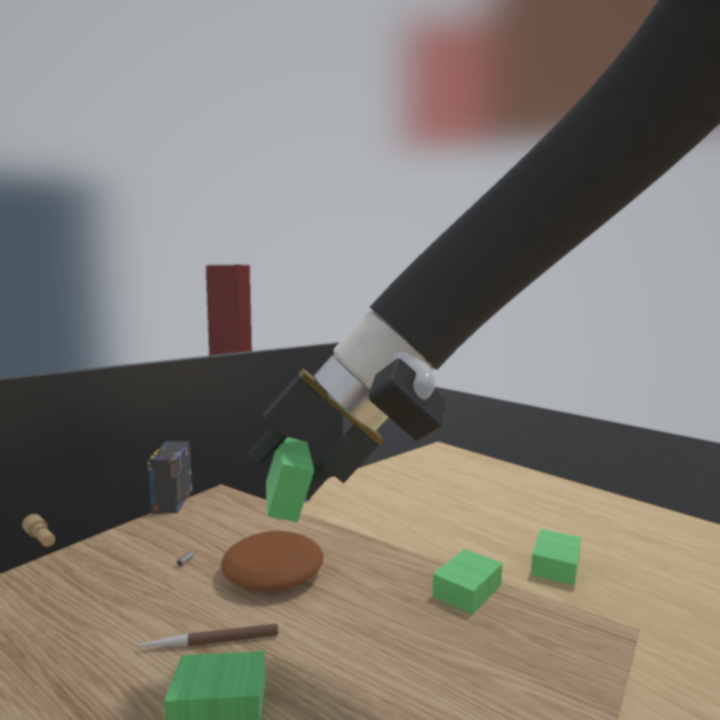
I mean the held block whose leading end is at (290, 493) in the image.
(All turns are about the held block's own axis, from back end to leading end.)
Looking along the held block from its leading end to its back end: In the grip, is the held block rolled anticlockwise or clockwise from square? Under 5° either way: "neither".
Anticlockwise
